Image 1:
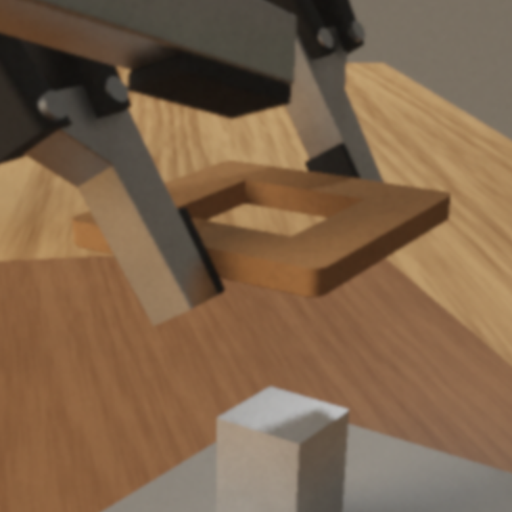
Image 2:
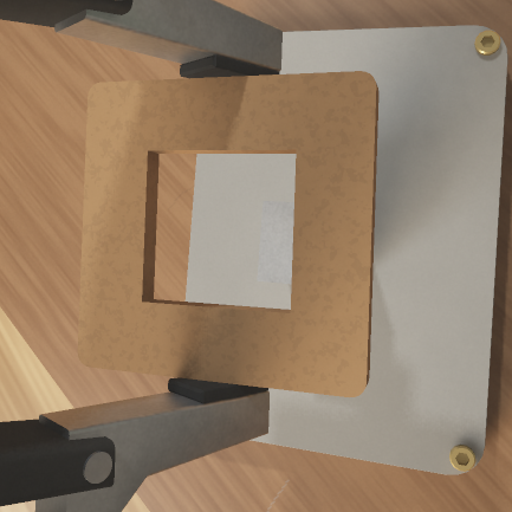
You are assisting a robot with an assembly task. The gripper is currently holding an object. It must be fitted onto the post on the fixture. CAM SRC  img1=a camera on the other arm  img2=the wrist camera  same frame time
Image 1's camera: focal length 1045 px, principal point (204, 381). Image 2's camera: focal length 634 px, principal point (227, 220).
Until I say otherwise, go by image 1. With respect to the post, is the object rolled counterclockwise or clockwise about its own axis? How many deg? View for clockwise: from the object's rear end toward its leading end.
Counterclockwise, 2°
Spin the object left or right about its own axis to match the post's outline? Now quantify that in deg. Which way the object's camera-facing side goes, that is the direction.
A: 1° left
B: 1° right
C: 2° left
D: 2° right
C
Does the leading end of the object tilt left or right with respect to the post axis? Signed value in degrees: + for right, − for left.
1
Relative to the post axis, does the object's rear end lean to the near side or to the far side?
Near side
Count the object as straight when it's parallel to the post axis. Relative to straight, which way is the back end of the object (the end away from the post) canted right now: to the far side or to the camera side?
Camera side
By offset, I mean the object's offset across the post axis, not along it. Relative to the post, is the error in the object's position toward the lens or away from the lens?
Away from the lens
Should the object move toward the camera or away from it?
toward
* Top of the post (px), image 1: (283, 413)
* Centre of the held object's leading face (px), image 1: (266, 231)
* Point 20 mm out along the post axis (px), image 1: (287, 324)
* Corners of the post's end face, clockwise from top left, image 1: (217, 417), (270, 386), (349, 409), (298, 444)
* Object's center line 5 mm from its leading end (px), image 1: (266, 206)
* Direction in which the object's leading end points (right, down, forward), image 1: [0.02, 0.90, 0.43]
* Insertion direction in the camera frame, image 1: [0.00, 0.92, 0.40]
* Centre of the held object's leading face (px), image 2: (225, 228)
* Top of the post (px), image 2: (299, 243)
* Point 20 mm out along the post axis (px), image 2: (280, 241)
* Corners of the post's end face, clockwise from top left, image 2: (263, 200), (343, 204), (337, 288), (257, 281)
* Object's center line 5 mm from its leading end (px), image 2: (216, 228)
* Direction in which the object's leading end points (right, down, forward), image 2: [0.31, 0.02, 0.95]
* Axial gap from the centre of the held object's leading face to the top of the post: 38.1 mm
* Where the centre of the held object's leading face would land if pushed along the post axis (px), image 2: (273, 236)
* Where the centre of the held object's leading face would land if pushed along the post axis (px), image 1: (261, 403)
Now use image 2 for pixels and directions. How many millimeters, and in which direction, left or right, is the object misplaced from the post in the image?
6.5 mm, left
